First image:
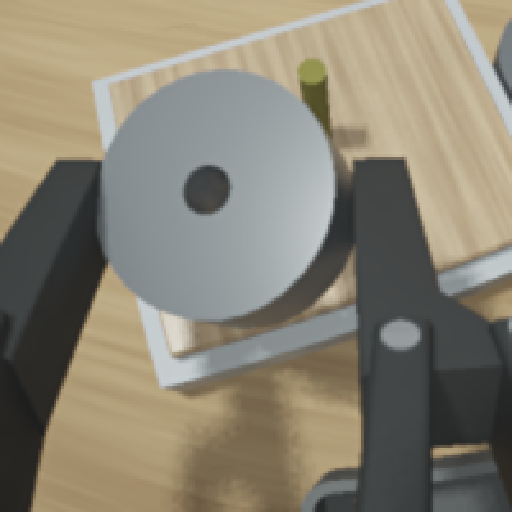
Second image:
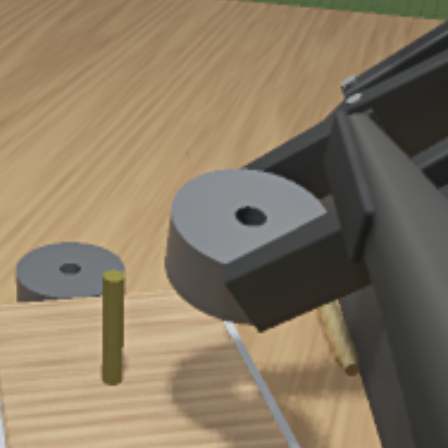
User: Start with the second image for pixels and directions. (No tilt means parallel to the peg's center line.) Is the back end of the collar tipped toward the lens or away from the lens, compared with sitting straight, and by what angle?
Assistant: Toward the lens, 12°
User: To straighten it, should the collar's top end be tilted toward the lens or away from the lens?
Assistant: Away from the lens, 12 degrees.
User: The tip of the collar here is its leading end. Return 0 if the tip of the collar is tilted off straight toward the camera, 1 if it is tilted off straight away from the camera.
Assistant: 1
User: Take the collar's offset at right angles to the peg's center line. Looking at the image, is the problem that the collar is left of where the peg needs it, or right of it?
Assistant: It's right of it.
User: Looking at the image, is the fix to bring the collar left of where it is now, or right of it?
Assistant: The fix is to bring it left.
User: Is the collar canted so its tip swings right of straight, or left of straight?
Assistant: Left
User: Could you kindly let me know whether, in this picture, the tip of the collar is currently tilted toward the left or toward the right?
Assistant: The tip is tilted toward the left.
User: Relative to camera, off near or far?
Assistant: Near
